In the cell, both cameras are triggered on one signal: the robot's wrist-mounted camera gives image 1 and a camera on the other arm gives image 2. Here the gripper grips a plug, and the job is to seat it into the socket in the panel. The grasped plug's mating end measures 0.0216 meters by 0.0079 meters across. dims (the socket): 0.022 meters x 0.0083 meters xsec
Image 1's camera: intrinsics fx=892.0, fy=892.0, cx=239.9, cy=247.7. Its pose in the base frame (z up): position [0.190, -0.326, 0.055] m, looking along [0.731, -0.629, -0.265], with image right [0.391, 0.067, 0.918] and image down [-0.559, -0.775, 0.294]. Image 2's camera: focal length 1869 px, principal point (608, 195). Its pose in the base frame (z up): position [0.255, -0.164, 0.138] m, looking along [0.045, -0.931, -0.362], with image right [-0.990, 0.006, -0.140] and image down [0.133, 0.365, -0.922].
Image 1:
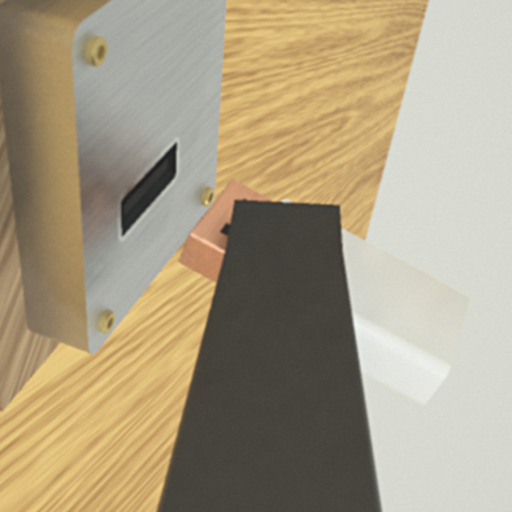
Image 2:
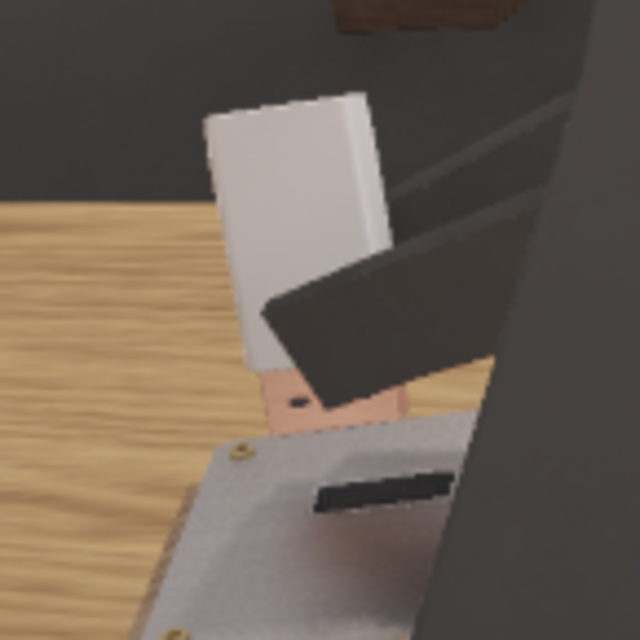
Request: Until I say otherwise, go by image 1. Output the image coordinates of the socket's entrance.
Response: (150, 187)
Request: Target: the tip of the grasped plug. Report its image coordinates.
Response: (205, 218)
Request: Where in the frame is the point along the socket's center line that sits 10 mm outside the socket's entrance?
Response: (199, 202)
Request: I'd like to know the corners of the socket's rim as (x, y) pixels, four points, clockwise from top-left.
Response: (177, 140), (176, 176), (121, 238), (120, 200)
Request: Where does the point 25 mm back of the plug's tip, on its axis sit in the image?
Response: (320, 281)
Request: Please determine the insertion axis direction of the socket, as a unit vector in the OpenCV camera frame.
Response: [-0.92, -0.29, 0.27]
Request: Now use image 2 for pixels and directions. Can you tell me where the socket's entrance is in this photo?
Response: (384, 491)
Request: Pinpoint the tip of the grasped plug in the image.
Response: (340, 423)
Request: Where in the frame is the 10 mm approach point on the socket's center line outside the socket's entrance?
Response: (372, 436)
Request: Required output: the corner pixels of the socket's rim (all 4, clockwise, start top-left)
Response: (319, 487), (455, 469), (451, 496), (311, 514)
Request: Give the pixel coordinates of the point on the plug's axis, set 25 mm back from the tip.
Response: (313, 271)
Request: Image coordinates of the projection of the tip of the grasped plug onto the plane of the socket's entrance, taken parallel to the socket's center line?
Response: (350, 470)
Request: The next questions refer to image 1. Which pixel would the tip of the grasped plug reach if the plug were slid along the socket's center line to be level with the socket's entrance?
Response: (165, 206)
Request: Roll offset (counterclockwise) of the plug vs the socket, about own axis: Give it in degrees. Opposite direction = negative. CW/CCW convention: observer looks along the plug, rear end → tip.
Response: -3.7
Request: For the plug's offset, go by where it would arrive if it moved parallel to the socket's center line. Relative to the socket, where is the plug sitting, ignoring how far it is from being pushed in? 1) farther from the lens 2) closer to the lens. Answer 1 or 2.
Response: 1
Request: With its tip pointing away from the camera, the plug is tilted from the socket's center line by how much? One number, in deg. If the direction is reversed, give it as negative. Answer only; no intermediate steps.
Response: -10.5
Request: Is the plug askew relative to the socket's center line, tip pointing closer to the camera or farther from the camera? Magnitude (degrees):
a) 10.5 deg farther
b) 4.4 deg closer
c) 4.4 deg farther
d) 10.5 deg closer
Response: d
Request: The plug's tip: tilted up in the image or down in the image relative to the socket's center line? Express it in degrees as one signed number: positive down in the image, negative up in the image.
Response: -11.0
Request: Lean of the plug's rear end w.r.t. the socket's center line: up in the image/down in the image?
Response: Down
